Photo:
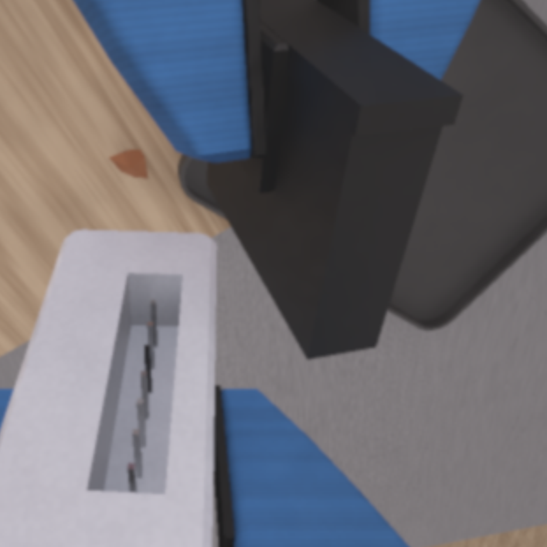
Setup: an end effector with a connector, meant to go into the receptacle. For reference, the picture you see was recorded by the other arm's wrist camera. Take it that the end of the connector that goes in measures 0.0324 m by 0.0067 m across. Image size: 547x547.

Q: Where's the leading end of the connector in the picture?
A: (276, 254)

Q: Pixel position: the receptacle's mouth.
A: (143, 363)

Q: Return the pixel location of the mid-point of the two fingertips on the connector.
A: (295, 148)

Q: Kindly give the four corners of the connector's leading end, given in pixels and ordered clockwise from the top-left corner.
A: (206, 186), (256, 180), (375, 349), (306, 362)

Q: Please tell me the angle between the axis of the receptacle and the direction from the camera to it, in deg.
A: 44°

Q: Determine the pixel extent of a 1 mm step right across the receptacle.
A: 8.8

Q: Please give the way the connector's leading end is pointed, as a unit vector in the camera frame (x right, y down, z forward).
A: [0.00, 0.75, 0.66]

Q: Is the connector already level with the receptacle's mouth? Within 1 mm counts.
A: No

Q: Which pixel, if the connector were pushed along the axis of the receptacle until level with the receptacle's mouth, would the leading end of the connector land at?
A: (267, 324)

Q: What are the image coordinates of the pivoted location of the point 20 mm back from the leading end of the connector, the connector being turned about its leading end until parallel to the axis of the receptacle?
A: (301, 68)

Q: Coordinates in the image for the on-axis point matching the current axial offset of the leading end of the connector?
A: (139, 292)

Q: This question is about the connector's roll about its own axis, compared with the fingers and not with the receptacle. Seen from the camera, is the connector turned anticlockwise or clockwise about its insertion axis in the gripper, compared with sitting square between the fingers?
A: Clockwise

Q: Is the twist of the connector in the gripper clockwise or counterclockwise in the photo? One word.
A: clockwise

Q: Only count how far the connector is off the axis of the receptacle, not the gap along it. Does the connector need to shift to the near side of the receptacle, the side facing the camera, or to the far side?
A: near

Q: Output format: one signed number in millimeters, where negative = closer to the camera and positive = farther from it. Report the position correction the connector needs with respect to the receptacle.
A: -7.5

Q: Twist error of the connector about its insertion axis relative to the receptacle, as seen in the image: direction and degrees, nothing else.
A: counterclockwise 17°

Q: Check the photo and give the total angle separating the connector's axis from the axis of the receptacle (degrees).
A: 1°
